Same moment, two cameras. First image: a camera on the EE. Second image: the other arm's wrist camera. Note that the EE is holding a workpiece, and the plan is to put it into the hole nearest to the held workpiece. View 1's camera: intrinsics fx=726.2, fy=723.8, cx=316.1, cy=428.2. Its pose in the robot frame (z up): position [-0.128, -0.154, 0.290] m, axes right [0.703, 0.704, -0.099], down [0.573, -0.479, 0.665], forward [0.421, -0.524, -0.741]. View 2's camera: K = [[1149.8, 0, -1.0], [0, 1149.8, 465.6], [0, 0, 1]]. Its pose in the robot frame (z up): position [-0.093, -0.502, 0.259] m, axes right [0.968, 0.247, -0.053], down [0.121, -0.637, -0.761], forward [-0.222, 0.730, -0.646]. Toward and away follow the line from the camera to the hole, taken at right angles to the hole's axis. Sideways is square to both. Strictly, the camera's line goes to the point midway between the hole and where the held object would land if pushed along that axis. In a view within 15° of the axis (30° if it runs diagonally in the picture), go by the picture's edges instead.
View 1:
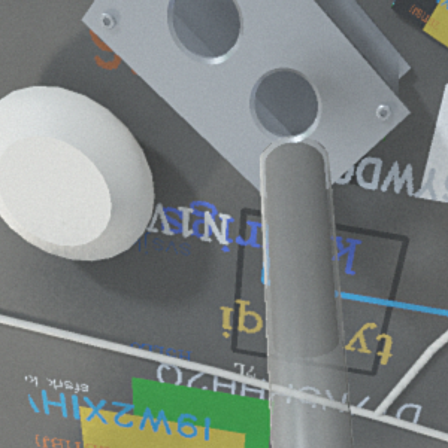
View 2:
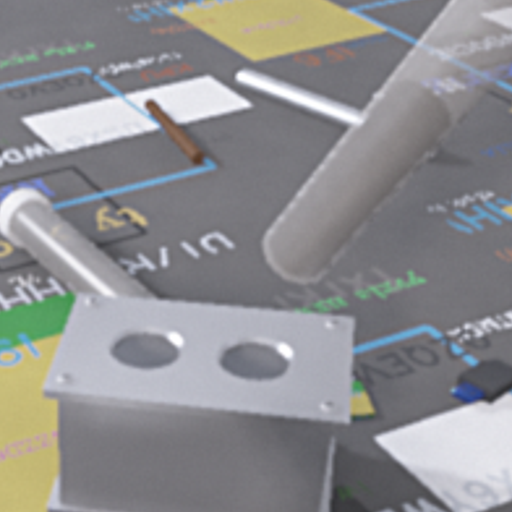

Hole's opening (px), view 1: x=285, y=106
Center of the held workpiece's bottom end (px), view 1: x=294, y=158
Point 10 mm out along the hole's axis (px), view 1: x=280, y=118
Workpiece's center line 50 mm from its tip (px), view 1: x=304, y=323
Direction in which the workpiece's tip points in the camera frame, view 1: [-0.06, -0.93, 0.35]
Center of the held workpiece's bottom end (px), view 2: x=292, y=258
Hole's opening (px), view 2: x=255, y=358
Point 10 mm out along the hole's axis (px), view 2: x=258, y=328
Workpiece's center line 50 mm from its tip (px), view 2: x=406, y=122
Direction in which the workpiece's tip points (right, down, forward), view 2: [-0.32, 0.47, 0.82]
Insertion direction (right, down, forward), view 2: [0.05, 0.76, 0.65]
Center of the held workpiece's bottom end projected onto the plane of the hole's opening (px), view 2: x=279, y=355
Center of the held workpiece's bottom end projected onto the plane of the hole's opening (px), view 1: x=307, y=117
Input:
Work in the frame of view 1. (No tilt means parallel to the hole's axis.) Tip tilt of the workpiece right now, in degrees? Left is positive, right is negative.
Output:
+18°
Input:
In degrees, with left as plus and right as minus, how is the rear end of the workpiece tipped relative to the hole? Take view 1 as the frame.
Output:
-18°
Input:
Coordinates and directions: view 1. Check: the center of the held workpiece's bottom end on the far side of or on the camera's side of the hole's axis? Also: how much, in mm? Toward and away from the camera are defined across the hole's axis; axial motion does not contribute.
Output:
Far side, 0.5 mm
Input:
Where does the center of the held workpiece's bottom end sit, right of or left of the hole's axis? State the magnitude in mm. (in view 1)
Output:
Right, 7.1 mm
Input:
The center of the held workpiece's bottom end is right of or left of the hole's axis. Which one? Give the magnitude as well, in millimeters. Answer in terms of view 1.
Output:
Right, 7.1 mm
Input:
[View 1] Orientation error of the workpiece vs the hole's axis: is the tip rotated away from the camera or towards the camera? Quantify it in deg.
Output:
Towards, 23°
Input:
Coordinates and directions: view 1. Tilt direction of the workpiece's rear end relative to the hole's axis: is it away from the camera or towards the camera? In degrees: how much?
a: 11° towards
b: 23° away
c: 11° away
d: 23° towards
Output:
b
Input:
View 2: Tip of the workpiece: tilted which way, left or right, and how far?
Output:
25° to the left
